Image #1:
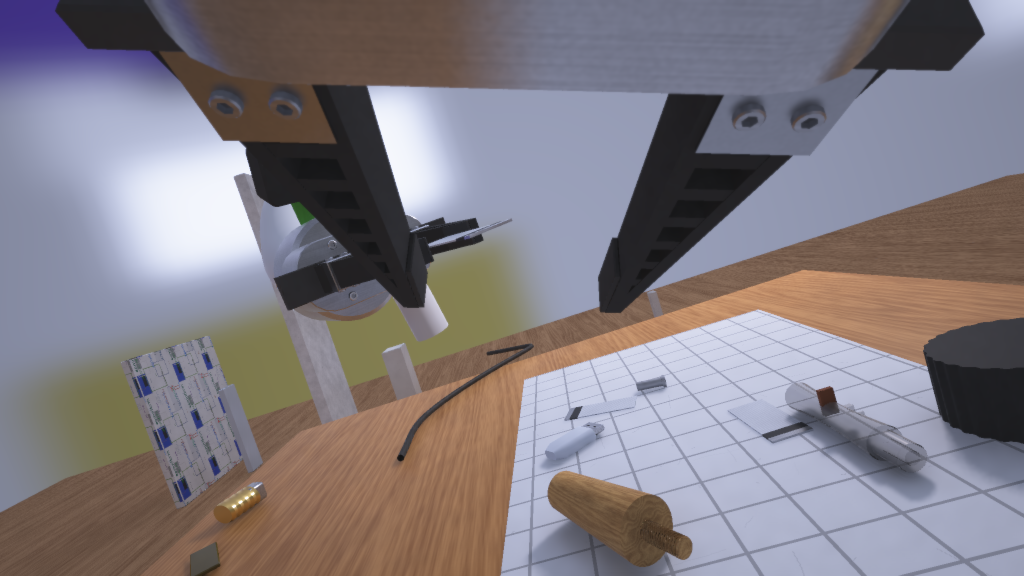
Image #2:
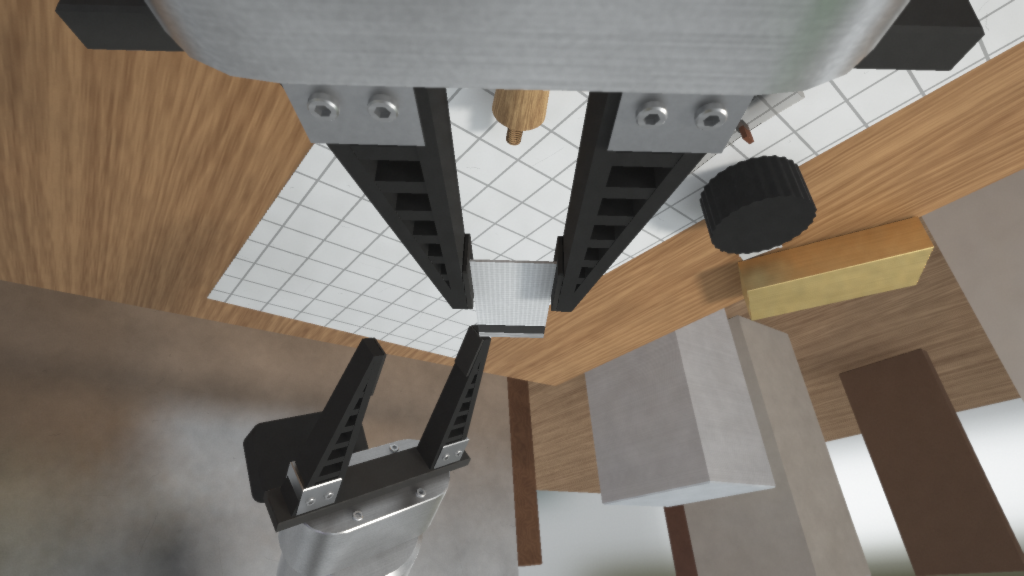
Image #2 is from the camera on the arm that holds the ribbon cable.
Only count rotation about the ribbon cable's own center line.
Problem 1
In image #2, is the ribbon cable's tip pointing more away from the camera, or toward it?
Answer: away
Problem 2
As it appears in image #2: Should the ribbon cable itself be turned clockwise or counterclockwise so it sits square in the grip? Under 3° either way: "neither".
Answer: neither
